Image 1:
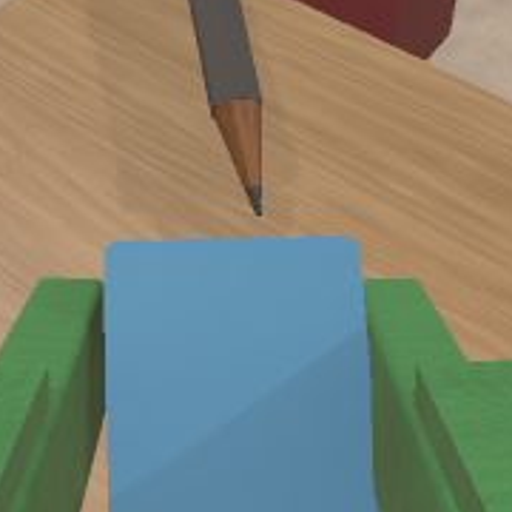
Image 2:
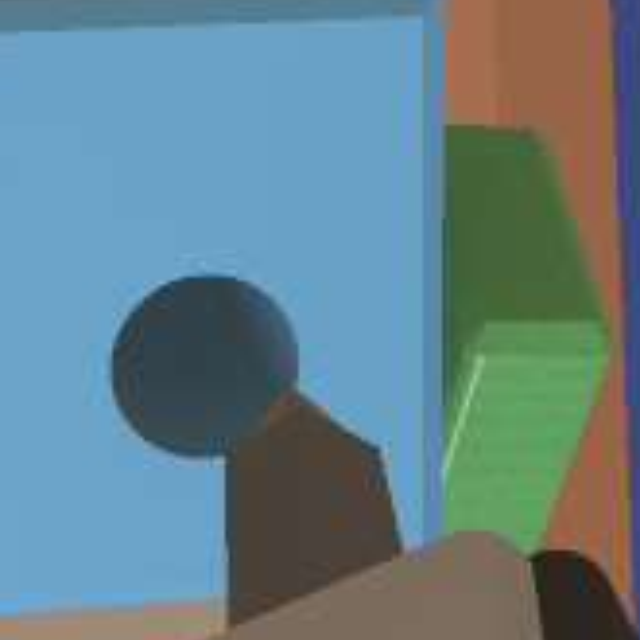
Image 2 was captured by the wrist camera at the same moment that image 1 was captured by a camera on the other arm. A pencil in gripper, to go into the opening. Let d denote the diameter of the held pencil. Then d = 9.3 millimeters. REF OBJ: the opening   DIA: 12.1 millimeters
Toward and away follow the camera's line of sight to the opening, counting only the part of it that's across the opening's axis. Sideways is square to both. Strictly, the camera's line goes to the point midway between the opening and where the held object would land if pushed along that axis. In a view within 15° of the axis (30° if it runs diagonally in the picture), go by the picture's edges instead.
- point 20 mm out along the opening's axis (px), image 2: [252, 486]
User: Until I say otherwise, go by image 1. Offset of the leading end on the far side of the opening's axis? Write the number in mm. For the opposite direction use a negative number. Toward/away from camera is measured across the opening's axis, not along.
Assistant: +1.1
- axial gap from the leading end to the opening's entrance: 7.6 mm
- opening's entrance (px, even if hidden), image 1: [235, 262]
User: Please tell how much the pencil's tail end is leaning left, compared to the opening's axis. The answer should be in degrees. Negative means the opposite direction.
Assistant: +8
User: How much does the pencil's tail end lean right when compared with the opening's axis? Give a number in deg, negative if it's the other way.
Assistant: -8
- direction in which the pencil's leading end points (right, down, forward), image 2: [-0.02, -0.10, 1.00]
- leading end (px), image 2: [290, 395]
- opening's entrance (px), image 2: [205, 367]
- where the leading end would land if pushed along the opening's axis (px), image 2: [271, 354]
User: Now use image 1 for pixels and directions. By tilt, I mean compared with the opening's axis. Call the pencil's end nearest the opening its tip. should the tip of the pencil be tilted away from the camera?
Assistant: yes
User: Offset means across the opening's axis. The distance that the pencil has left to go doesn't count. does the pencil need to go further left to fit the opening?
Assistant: yes
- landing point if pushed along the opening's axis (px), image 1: [262, 262]
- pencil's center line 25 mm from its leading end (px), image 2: [307, 534]
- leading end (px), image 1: [259, 215]
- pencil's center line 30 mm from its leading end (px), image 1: [224, 49]
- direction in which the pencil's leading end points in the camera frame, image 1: [0.18, 0.85, -0.50]
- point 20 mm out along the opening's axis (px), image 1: [228, 140]
